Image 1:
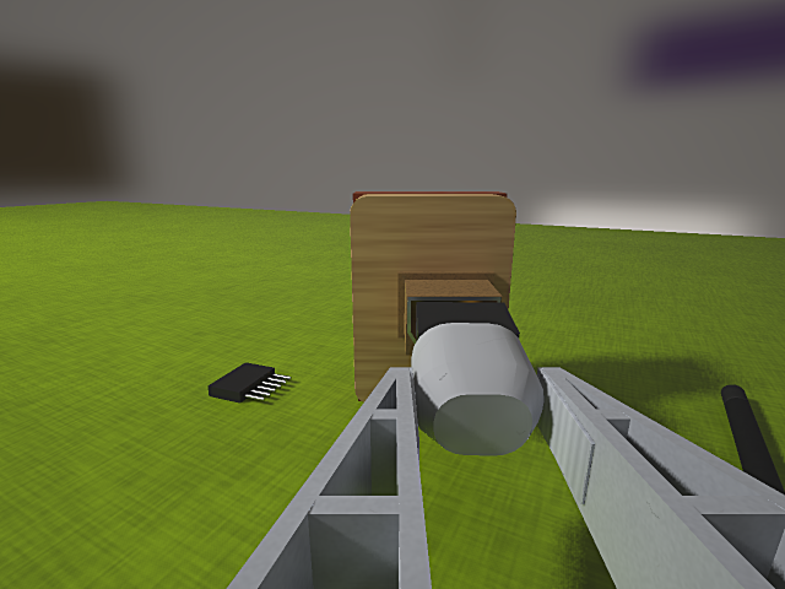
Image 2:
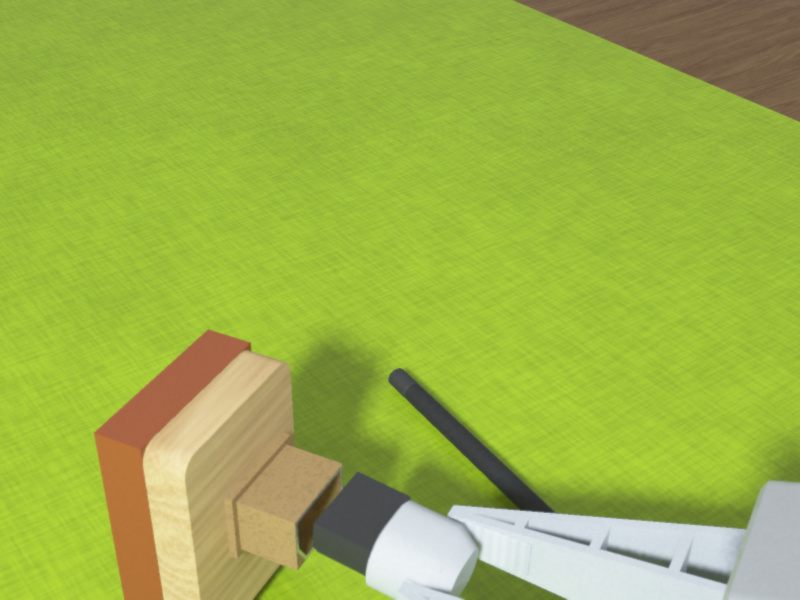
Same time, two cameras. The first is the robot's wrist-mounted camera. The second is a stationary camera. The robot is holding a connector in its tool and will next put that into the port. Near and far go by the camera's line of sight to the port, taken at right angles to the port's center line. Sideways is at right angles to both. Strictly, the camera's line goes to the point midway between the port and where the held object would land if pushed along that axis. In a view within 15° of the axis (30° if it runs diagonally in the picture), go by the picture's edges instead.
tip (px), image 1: (458, 326)
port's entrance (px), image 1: (453, 326)
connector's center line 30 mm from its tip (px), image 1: (475, 395)
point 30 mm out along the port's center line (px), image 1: (472, 377)
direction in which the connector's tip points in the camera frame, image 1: [0.03, -0.39, 0.92]
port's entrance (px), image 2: (320, 516)
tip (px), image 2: (333, 514)
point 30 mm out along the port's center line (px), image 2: (420, 553)
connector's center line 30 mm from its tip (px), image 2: (432, 563)
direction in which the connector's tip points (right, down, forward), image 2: [-0.87, -0.36, 0.32]
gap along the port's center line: 4 mm
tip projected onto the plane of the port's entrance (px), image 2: (321, 510)
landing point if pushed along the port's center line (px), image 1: (456, 321)
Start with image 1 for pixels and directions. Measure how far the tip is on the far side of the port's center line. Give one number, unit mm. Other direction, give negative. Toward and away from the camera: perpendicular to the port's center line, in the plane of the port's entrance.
-1
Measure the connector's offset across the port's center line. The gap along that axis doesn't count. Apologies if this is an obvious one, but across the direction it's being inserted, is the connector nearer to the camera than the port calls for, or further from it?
nearer
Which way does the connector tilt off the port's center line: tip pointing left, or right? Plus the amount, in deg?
right, 4.3 deg
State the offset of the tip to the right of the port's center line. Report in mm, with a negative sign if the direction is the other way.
+1
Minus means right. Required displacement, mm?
1 mm
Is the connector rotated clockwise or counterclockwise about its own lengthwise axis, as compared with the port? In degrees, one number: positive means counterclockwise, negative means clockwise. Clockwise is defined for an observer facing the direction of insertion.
0.0
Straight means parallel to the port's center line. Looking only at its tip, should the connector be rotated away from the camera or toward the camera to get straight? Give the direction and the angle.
Away from the camera, 5.5°
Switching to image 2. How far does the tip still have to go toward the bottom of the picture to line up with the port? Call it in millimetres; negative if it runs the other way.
+2
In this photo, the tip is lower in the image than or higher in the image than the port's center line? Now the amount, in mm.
higher, 2 mm
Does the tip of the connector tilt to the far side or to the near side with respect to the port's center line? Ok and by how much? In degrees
near side, 3.8 deg
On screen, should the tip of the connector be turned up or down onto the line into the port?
down
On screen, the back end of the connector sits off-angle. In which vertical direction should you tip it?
Up
